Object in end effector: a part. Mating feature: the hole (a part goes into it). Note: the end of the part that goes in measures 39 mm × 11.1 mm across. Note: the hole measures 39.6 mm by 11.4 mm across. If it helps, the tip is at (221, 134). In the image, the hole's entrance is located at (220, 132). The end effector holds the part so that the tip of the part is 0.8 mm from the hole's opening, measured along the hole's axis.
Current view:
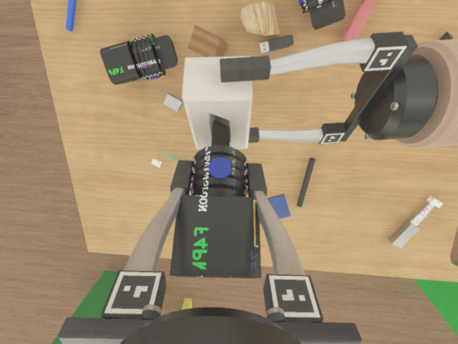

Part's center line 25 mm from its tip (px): (219, 168)
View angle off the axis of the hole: 56 degrees
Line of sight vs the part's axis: 58 degrees
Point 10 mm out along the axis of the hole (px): (220, 144)
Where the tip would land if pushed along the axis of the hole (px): (221, 133)
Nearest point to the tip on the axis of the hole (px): (220, 133)
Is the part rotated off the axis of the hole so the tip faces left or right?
Right
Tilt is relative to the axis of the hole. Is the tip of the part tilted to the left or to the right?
The tip is tilted to the right.
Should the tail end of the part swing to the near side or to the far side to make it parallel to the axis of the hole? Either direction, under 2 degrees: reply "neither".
neither
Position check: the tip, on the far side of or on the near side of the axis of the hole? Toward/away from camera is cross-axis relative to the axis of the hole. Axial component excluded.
Far side
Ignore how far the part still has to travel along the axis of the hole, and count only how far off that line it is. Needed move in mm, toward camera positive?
2.0 mm
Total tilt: 2 degrees
